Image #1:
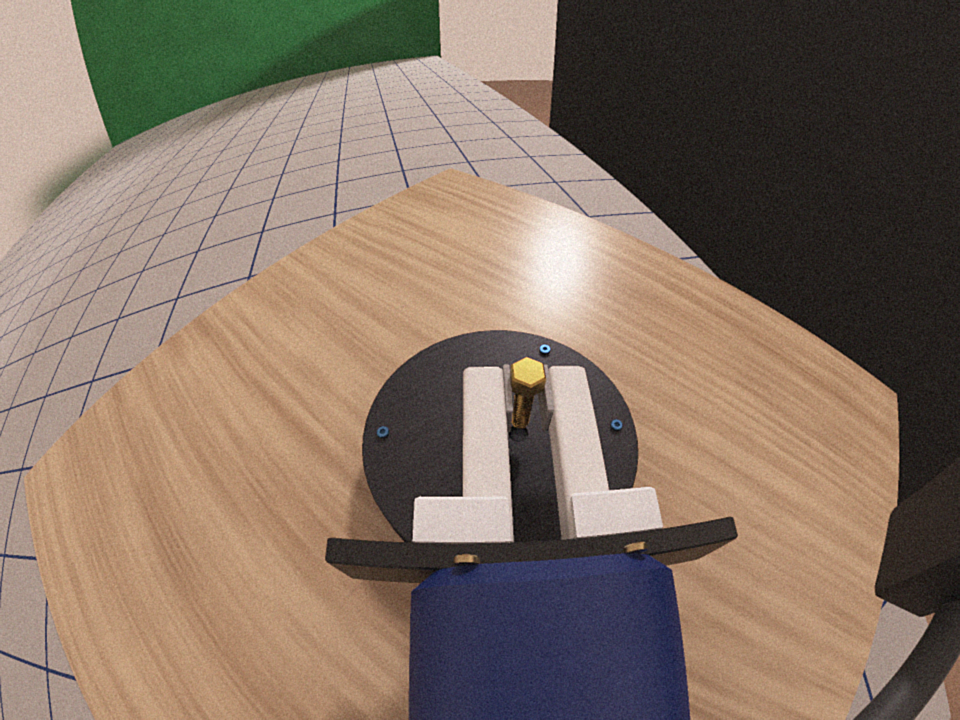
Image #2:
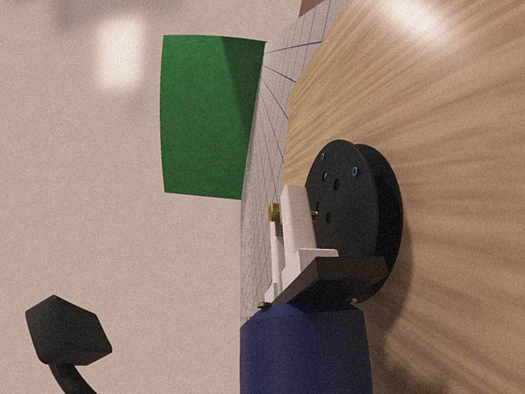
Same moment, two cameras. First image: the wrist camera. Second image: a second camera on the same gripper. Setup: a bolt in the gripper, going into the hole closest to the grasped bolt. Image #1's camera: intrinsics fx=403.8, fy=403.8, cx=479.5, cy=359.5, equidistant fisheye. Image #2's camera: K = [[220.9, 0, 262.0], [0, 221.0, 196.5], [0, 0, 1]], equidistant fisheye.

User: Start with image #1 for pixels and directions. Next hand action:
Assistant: It's lined up and straight, so push it straight in.
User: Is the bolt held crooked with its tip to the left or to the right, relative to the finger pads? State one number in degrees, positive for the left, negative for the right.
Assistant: 0
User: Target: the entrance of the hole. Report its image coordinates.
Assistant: (518, 433)
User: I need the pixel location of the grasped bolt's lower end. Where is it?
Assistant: (520, 421)
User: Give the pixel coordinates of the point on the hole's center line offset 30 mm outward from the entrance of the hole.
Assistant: (526, 380)
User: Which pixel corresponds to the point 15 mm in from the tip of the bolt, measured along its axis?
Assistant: (524, 394)
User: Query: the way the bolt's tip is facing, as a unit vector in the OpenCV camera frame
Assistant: [-0.01, 0.64, 0.77]
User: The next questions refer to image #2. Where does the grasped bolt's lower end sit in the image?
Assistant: (315, 216)
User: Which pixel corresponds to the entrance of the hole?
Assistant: (328, 217)
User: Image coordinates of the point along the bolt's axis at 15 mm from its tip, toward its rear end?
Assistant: (290, 214)
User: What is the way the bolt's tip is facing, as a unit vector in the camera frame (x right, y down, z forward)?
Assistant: [0.98, 0.11, 0.15]
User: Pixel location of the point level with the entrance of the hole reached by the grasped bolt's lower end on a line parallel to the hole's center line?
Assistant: (328, 217)
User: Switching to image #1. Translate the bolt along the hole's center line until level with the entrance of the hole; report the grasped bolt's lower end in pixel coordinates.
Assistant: (518, 432)
